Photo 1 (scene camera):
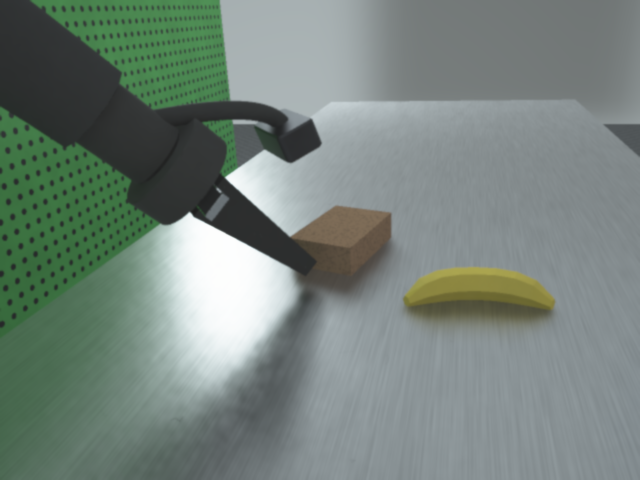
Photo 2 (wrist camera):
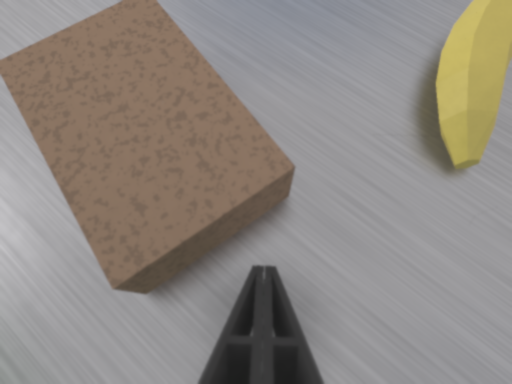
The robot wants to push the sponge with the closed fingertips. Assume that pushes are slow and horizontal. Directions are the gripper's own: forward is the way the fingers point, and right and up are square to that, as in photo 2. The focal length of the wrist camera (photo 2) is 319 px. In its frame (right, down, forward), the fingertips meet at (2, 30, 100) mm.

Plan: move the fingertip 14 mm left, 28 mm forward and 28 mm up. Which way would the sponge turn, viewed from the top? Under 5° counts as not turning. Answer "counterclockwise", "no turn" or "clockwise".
counterclockwise

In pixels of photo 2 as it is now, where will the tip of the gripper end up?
(227, 170)
